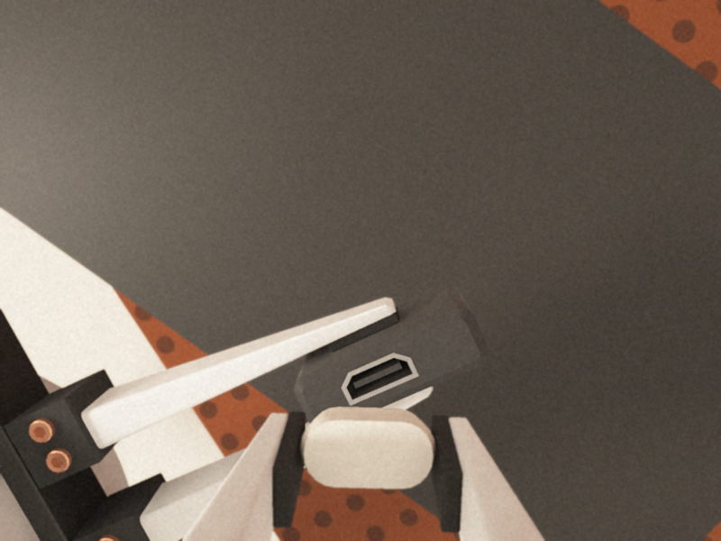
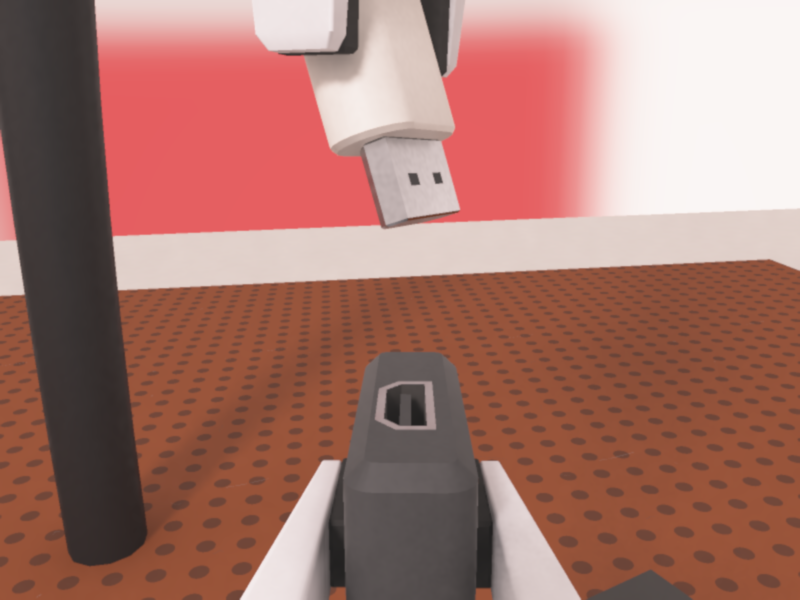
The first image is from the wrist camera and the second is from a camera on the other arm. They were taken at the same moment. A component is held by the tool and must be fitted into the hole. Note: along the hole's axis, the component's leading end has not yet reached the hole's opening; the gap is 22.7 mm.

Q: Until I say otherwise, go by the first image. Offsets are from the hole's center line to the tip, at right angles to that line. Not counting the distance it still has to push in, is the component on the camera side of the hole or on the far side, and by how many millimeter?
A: On the far side, 2.6 mm.
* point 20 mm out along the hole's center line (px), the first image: [376, 412]
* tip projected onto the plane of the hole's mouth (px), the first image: [369, 388]

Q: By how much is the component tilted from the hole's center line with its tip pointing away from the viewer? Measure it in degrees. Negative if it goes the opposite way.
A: 18
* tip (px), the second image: [419, 221]
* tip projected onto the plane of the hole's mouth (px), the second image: [418, 411]
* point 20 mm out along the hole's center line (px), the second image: [405, 242]
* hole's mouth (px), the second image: [405, 403]

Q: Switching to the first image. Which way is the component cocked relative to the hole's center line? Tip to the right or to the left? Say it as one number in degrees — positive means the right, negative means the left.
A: -1

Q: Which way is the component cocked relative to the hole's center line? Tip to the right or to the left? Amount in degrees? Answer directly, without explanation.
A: 1° left
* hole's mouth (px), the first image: [377, 376]
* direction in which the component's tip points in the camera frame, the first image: [0.00, 0.15, 0.99]
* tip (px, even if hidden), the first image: [367, 431]

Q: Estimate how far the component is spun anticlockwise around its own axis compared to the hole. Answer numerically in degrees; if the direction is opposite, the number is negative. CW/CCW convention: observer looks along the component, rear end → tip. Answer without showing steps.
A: -26

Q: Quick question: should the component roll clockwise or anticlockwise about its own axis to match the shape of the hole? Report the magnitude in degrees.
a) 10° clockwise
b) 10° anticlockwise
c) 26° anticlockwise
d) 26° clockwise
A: c
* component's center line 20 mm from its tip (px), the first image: [367, 444]

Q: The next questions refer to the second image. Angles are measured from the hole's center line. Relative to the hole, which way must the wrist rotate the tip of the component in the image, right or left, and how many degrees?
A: Left, 16 degrees
